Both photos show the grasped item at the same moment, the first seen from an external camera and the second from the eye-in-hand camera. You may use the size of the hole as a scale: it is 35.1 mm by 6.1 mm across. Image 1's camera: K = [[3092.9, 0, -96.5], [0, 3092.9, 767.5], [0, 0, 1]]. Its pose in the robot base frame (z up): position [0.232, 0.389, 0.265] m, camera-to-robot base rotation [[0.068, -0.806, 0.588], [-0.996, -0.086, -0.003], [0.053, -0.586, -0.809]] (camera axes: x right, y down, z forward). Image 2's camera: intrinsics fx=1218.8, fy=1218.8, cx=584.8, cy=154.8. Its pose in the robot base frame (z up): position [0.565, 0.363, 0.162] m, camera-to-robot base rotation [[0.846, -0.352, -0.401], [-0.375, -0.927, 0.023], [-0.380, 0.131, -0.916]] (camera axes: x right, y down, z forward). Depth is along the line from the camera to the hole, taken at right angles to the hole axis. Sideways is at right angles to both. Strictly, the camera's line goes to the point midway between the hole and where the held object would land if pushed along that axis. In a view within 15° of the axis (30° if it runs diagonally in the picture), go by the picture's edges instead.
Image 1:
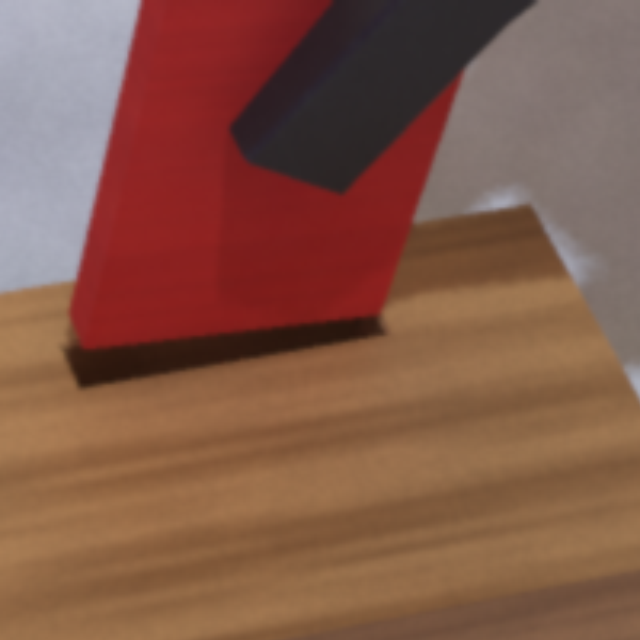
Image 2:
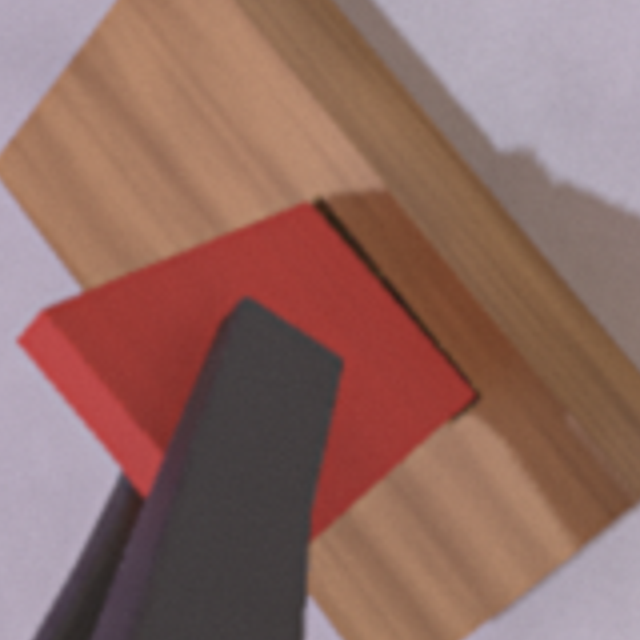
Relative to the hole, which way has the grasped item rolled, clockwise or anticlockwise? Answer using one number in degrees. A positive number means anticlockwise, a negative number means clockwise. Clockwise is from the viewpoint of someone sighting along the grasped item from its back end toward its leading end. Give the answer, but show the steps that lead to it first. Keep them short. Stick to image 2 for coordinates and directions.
Across its leading end, its midline runs from (296, 212) to (464, 406)
Matched to the hole, that would run from (296, 212) to (464, 406)
So it's rolled about 0°
Answer: 0
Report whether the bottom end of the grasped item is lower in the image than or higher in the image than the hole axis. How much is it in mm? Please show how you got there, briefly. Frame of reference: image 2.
Leading end at (379, 308), hole at (384, 308)
Gap along the axis ≈ 2.5 mm
Pushed straight in, it lands at (389, 304)
Its miss has a component of 2.4 px toward the top of the picture
Scale that way ≈ 7.39 px/mm
Offset = 2.4 / 7.39 = 0.3 mm
Answer: higher, 0.3 mm
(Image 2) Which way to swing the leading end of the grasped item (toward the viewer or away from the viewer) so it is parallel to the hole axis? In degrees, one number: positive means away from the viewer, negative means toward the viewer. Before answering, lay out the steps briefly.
If it were straight, the grasped item would be seen about 35° from end-on
It's seen about 34° from end-on
Its back end leans 35 - 34 = 1° toward the viewer, so its leading end points away from the viewer
Answer: -1
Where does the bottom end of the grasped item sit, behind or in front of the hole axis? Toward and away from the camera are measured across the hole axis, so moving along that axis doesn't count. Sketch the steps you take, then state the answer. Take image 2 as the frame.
Image 2: leading end at (379, 308), hole at (384, 308)
Image 1: leading end at (225, 315), hole at (225, 338)
Let g be the gap along the axis, d the offset away from image 2's camera, and s the offset downward in image 2
s ≈ -0.3 mm
In image 2 it looks 0.6 mm out along the axis: 0.57 g + 0.82 d = 0.6
In image 1 it looks 2.5 mm out along the axis: 0.7 g - 0.7 d + 0.13 s = 2.5
Solving: g = 2.6 mm, d = -1.1 mm
Answer: in front
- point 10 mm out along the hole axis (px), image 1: (238, 272)
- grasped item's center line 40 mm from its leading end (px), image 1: (310, 20)
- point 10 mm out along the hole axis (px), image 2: (343, 328)
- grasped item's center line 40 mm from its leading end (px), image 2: (191, 425)
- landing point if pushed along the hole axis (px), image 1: (222, 331)
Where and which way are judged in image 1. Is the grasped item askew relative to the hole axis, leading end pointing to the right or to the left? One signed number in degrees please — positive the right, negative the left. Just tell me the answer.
-4
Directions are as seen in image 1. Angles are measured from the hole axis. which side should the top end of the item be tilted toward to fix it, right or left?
left
